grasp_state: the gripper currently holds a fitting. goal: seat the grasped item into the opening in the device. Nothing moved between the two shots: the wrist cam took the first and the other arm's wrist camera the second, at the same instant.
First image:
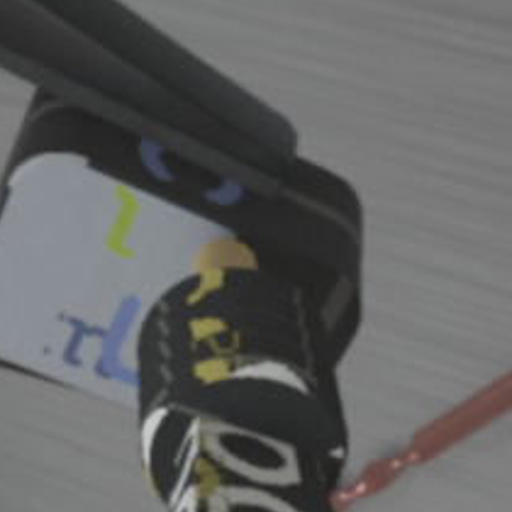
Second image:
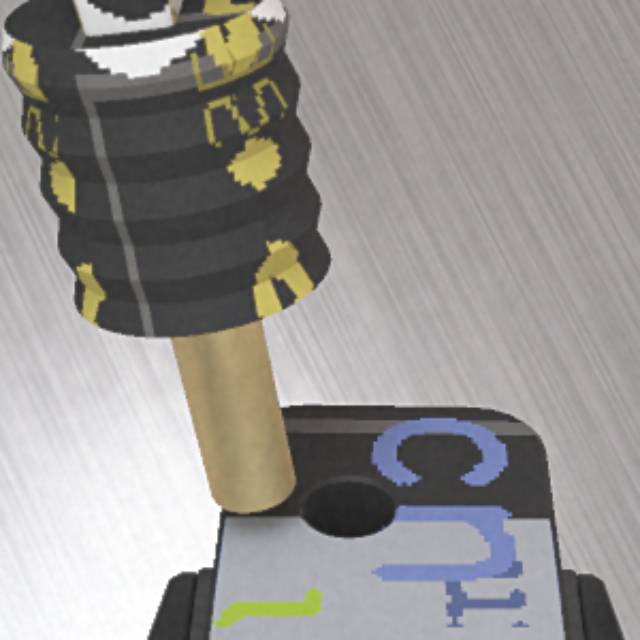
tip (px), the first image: (224, 267)
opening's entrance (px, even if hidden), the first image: (214, 311)
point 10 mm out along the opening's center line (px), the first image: (207, 370)
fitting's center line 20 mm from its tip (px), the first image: (236, 372)
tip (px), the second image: (254, 489)
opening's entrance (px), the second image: (349, 506)
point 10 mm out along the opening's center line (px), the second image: (346, 394)
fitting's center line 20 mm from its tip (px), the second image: (193, 232)
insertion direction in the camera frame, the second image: [-0.06, 0.73, 0.68]
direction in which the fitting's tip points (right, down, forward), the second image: [0.09, 0.77, 0.64]
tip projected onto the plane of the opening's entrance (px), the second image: (256, 519)
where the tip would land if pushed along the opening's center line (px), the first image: (225, 251)

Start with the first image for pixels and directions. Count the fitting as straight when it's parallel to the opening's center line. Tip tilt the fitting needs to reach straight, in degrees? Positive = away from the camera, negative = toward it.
-7°

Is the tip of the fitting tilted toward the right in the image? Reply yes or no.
no

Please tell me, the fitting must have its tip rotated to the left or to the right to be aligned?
To the right.

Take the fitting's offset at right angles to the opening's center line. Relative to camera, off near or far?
Near

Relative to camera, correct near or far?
Far

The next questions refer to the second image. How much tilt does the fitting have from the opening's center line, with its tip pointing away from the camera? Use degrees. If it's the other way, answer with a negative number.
-4
